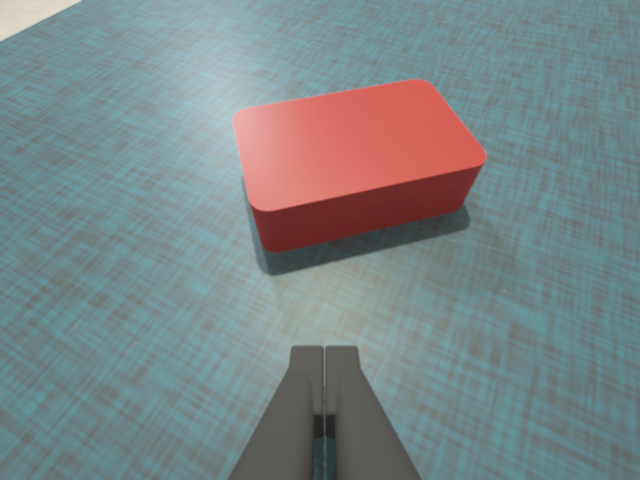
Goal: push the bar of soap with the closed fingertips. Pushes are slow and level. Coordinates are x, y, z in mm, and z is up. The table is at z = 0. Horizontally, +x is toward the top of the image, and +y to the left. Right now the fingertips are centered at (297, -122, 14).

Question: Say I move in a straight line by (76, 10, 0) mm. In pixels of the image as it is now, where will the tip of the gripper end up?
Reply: (298, 167)

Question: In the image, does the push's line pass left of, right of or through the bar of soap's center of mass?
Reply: Left of it

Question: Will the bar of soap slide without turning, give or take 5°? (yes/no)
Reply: no
